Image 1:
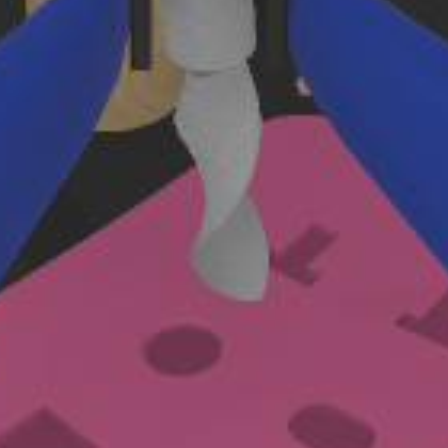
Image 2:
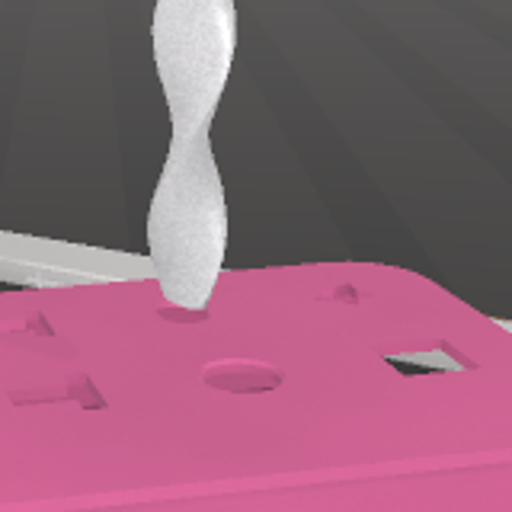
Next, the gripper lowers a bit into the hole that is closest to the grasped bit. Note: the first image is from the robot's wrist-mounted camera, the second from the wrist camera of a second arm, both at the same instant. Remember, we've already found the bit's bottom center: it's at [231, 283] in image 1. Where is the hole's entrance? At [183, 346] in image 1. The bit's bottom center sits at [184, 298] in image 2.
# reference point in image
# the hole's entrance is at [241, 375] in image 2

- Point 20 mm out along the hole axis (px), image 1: [169, 256]
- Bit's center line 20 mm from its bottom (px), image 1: [223, 187]
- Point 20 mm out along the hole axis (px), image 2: [247, 236]
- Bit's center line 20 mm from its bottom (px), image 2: [189, 154]
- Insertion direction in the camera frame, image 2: [0.05, 0.93, 0.36]
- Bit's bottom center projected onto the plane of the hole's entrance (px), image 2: [182, 370]
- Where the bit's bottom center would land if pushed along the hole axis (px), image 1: [236, 330]

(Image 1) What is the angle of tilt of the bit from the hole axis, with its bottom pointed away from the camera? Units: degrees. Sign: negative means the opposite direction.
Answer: 2.7

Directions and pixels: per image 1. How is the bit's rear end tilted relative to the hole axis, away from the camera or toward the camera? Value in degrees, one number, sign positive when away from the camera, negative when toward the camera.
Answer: -2.7

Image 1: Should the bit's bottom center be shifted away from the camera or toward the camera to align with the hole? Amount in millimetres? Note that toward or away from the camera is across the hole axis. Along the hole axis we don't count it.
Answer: Toward, 2 mm

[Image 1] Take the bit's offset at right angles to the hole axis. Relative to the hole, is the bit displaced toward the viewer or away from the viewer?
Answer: Away from the viewer

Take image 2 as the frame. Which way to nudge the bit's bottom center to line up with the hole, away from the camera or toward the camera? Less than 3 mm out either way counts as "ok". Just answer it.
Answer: ok

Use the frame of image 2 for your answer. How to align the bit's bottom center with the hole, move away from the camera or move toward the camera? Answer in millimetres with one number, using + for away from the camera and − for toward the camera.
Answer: -1
